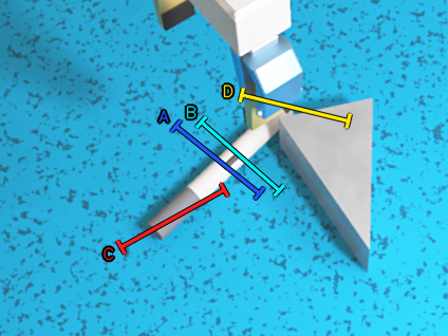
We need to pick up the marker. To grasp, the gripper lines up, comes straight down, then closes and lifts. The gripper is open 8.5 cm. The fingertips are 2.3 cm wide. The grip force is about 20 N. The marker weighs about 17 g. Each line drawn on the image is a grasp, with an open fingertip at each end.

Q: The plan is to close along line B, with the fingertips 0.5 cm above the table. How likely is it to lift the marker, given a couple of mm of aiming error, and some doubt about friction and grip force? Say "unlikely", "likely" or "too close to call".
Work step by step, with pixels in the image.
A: Open fingertips: (201, 122) and (279, 190)
Way in: clear.
The fingers overlap it by 1.1 cm from their tips.
Width at the pads: 1.6 cm
Once gripped, the pads press on it head-on.
Weight: about 17 g
Center of mass: (221, 168), 1.8 cm horizontally from the middle of where it's gripped
The pads can hold that.
Answer: likely
